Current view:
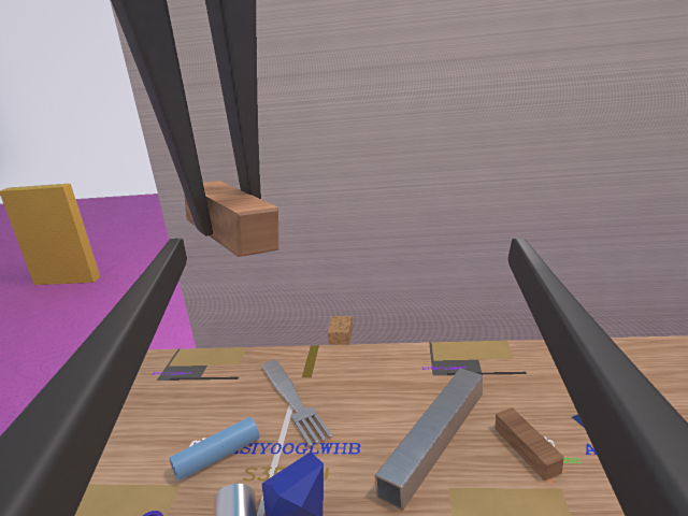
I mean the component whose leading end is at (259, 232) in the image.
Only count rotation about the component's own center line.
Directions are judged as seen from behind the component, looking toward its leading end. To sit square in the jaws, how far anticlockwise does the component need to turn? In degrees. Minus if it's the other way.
-8

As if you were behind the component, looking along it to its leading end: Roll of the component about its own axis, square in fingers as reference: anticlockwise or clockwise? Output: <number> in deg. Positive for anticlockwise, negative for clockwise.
8

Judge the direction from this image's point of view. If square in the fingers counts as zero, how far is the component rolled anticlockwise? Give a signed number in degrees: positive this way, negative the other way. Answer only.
-8

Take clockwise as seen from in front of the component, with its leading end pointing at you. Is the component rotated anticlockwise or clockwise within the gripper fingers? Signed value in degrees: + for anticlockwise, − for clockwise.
-8
